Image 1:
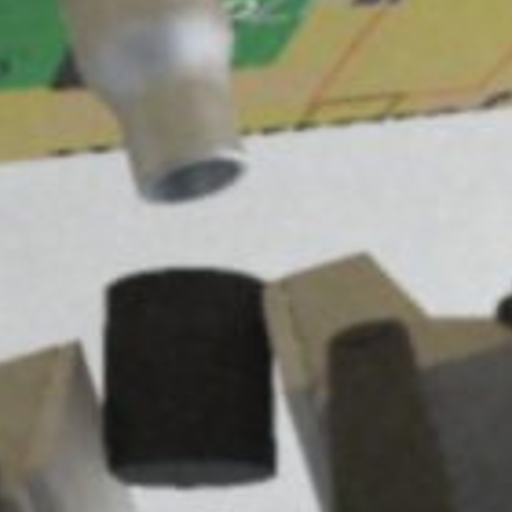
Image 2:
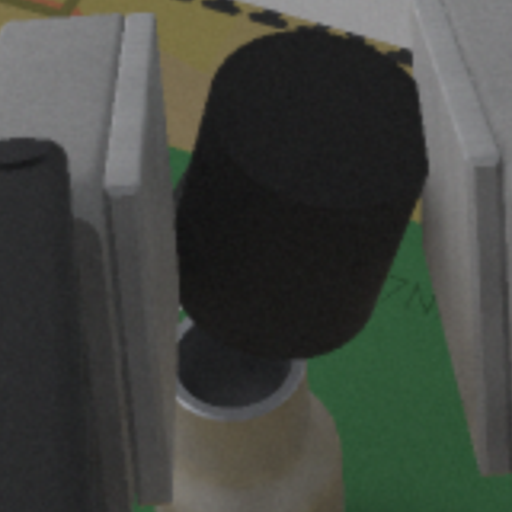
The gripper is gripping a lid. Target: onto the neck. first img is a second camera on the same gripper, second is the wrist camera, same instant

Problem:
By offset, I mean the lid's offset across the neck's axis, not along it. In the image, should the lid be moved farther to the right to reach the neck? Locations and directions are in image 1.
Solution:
Yes

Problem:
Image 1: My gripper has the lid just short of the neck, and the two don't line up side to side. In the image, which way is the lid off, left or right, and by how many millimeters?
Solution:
Left, 4.0 mm

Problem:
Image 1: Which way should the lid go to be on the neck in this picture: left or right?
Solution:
right

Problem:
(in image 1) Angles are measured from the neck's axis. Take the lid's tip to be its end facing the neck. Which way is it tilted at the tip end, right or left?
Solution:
right

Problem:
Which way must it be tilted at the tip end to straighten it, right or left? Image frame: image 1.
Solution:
left

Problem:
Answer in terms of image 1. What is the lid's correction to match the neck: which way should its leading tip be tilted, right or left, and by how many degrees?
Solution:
Left, 14 degrees
